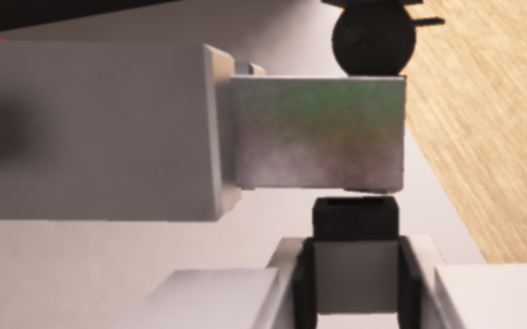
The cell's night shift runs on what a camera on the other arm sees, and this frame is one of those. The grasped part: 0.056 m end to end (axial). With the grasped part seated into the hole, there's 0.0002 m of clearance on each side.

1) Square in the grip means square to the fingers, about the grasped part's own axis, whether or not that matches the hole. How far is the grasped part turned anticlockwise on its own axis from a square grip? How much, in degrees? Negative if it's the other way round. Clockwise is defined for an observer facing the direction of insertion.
-32
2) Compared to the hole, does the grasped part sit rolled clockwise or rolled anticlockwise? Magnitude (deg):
32 deg clockwise
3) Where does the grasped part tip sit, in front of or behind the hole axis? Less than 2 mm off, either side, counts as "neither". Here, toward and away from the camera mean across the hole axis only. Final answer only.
neither
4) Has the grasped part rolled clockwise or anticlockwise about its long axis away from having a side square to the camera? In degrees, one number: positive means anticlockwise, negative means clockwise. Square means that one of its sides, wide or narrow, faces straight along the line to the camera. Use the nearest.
-30
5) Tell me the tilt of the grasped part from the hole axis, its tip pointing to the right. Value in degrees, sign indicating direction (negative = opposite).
0
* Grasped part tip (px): (372, 190)
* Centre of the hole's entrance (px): (355, 201)
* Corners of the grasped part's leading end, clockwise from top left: (342, 190), (358, 186), (403, 190), (388, 195)
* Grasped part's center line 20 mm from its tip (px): (372, 93)
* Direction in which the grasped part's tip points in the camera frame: [0.01, 0.96, 0.29]
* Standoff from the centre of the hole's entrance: 2.3 mm
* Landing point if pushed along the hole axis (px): (372, 201)
